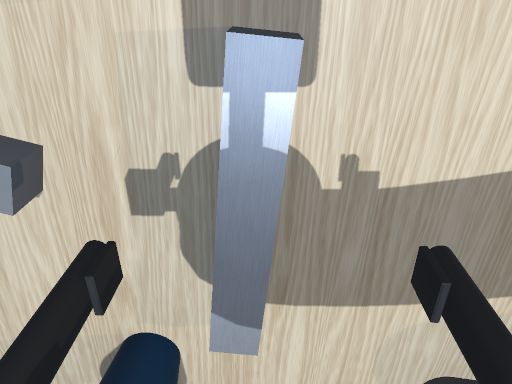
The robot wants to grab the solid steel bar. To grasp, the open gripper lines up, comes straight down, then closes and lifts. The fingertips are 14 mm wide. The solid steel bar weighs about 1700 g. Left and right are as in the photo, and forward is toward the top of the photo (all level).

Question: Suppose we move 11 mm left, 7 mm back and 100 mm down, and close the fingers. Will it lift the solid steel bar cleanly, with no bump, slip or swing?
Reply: No

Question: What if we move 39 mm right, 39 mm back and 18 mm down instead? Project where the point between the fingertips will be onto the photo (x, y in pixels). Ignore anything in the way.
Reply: (363, 313)

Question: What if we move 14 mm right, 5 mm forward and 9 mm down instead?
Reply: (310, 231)

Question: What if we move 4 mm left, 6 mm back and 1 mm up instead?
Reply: (252, 278)

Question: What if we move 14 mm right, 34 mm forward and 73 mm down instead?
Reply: (301, 90)

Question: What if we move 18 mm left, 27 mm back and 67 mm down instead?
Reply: (228, 216)

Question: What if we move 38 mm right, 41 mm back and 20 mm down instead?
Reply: (360, 311)

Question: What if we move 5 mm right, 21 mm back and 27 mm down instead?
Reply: (279, 259)
